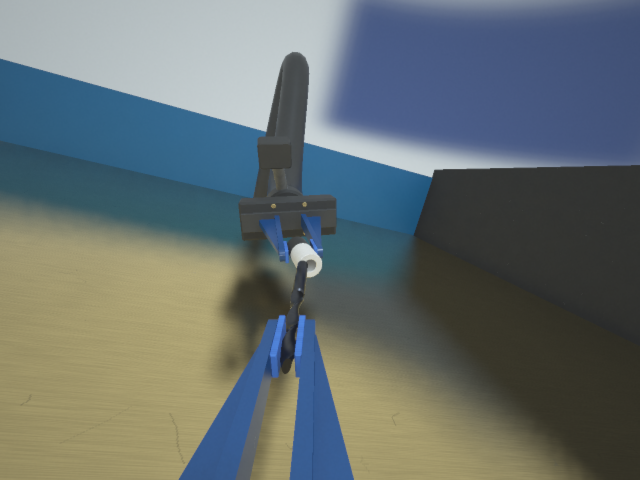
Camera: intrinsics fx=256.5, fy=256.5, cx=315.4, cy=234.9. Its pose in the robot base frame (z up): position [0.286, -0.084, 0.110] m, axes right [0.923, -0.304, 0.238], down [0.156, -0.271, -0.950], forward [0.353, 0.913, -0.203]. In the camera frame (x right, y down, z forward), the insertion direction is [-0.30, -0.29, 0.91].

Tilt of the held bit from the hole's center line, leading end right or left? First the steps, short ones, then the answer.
Leading end at (302, 264)
50 mm back along its center line: (295, 308)
If it were straight, that would be at (329, 306)
The difference has a component of 32.6 px left
At about 2.08 px/mm, that's 32.6 / 2.08 = 15.7 mm
Its rear end leans asin(15.7 / 50) = 18° that way, so its leading end points right
So: right

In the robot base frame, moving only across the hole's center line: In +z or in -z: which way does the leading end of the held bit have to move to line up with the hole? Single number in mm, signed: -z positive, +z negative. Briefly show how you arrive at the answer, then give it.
Move right ≈ 5.3 mm, along [0.97, -0.01, 0.26]
Move down in the image ≈ 2.0 mm, along [0.26, 0.02, -0.97]
z: 5.3 × 0.26 + 2.0 × -0.97 = -0.6 mm
So: 0.6

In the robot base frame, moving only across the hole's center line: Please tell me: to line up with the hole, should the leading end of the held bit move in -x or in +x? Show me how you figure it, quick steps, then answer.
Move right ≈ 5.3 mm, along [0.97, -0.01, 0.26]
Move down in the image ≈ 2.0 mm, along [0.26, 0.02, -0.97]
x: 5.3 × 0.97 + 2.0 × 0.26 = 5.7 mm
So: +x

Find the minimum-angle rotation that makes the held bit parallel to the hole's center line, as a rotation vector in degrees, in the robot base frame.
[-4, 0, 18]

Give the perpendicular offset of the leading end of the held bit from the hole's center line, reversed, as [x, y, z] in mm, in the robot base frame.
[5.6, 0.0, -0.6]

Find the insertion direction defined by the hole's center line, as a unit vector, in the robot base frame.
[0.00, 1.00, 0.02]
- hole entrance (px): (310, 265)
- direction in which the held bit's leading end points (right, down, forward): [0.02, -0.30, 0.95]
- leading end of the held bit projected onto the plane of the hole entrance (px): (302, 264)
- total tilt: 18°
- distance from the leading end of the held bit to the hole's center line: 5.7 mm
